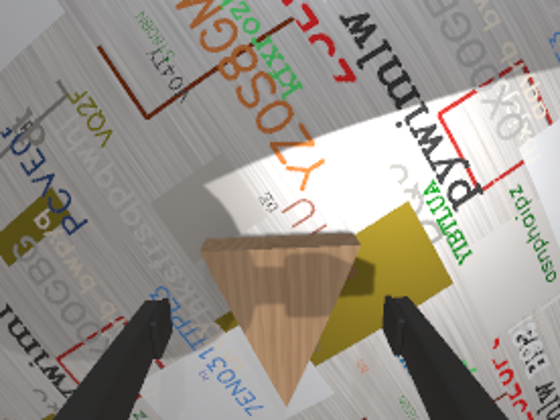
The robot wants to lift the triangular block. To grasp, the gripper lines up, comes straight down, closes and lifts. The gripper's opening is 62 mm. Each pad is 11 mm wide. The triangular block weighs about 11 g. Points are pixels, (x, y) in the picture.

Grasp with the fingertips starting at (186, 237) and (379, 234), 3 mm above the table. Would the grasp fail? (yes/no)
no
